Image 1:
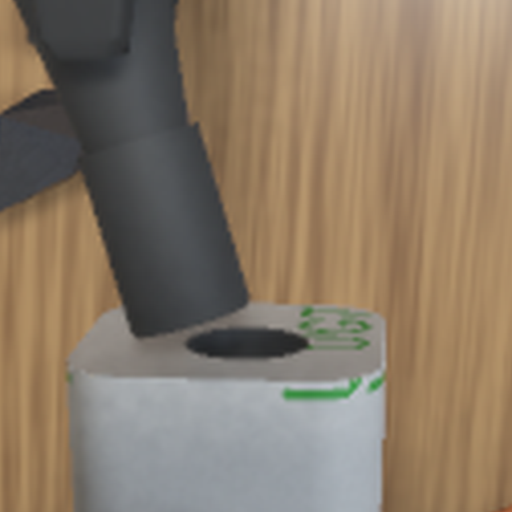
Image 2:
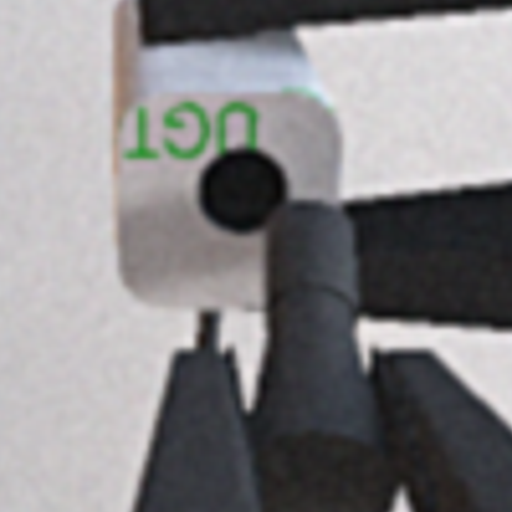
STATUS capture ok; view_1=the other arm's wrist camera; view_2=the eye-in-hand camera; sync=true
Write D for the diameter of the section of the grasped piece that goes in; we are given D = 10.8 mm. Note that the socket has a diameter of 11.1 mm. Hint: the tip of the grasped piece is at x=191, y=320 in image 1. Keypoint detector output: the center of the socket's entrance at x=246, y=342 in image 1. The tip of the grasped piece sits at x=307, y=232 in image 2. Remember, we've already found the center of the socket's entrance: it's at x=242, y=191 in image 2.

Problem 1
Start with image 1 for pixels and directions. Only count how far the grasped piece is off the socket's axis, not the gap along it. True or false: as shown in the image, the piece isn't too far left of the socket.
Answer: False
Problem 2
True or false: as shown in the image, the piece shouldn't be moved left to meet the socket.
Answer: True
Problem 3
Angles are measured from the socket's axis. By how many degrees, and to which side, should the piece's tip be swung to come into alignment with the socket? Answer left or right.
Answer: 15.8 degrees, left
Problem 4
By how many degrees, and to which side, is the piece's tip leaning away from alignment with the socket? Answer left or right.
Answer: 15.8 degrees, right
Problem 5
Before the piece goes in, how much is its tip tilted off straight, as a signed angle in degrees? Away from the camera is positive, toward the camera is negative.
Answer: -7.4°
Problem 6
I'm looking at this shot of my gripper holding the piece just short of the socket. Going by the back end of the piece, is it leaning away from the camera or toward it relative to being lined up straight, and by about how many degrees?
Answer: Away from the camera, 7.4°
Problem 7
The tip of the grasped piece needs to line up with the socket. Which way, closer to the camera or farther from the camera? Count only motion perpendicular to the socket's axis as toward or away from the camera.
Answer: farther
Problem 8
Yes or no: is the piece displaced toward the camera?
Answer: Yes
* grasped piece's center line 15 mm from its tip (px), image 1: x=142, y=155
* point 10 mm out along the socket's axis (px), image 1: x=246, y=236
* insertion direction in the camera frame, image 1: [0.01, 0.91, 0.40]
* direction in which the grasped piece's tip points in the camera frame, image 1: [0.28, 0.92, 0.28]
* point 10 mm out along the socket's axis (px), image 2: x=250, y=219
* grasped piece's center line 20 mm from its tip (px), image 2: x=311, y=342
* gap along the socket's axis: 4.0 mm
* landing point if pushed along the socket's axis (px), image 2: x=303, y=221
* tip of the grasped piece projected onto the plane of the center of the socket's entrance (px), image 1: x=192, y=364
